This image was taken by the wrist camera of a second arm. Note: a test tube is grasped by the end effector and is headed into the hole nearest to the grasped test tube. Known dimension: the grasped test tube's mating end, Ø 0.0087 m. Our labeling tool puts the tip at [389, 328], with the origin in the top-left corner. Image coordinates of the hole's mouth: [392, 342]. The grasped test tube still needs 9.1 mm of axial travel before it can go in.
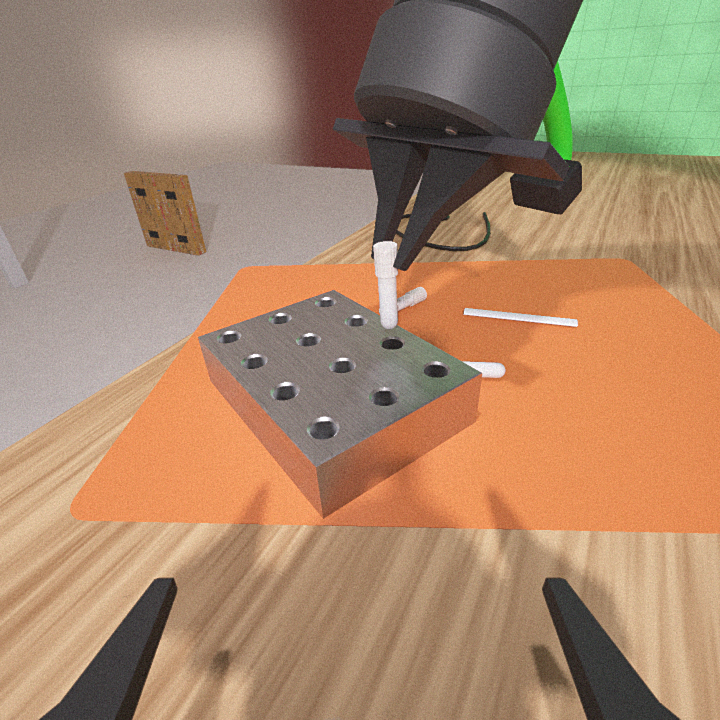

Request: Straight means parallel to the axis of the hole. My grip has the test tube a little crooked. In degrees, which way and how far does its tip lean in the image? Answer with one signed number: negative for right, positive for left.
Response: -2°
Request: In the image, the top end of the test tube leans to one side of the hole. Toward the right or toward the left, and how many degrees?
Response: Toward the left, 2°
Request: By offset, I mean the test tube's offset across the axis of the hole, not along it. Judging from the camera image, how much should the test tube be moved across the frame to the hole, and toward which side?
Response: 1.4 mm toward the right
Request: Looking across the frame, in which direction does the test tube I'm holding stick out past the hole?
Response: To the left.
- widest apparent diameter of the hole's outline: 22 px
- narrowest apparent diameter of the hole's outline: 11 px
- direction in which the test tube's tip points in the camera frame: [0.08, 0.83, 0.56]
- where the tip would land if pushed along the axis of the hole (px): [389, 343]
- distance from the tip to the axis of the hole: 1.4 mm
